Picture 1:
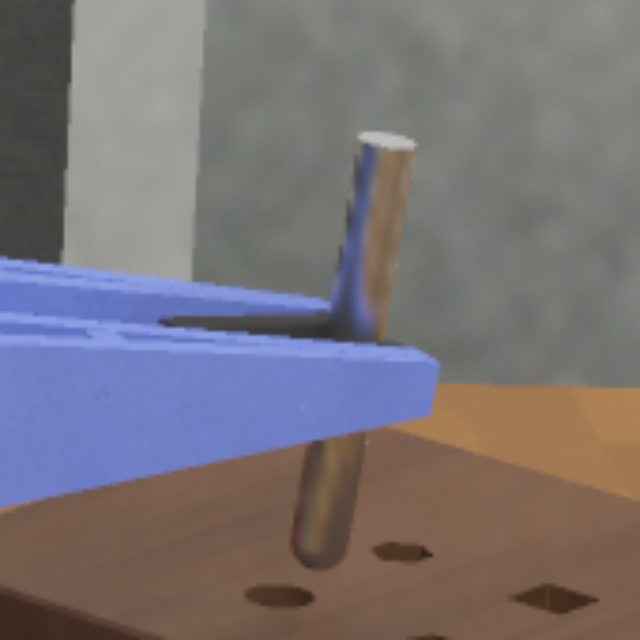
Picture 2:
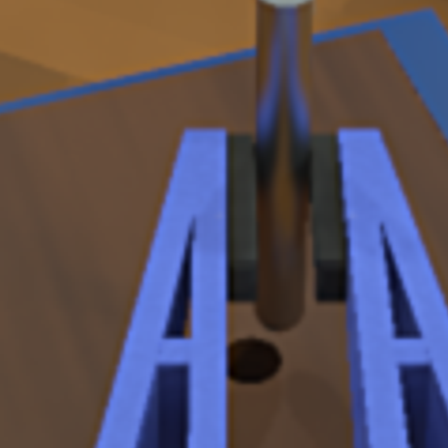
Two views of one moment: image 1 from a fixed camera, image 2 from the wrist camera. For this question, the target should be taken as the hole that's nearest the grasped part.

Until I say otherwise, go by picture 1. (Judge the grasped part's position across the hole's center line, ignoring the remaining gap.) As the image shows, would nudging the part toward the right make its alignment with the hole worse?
Yes
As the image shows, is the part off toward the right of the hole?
Yes
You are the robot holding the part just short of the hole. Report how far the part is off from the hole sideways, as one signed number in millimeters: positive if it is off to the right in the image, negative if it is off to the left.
+2.5 mm
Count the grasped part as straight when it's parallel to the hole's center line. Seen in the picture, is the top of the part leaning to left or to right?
right
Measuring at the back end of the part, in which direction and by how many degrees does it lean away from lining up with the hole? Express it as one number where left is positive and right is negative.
-6°
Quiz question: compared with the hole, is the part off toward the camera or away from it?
Toward it
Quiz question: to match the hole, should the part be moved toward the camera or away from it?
Away from it
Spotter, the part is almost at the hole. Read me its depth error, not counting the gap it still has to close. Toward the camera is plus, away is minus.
+1.2 mm
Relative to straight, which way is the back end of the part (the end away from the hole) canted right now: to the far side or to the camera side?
Far side
